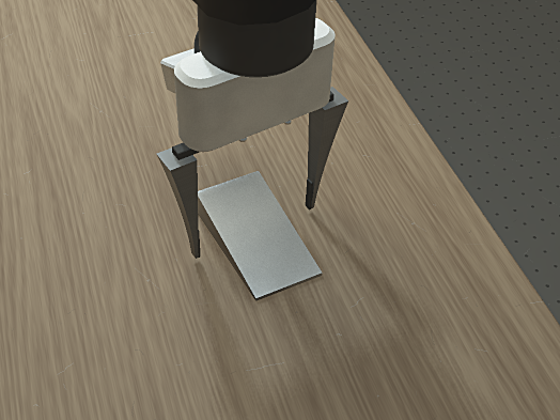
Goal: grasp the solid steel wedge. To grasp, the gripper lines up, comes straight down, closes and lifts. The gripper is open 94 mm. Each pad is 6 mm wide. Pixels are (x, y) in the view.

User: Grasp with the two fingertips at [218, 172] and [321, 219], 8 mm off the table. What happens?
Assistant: It slips out as the fingers close.
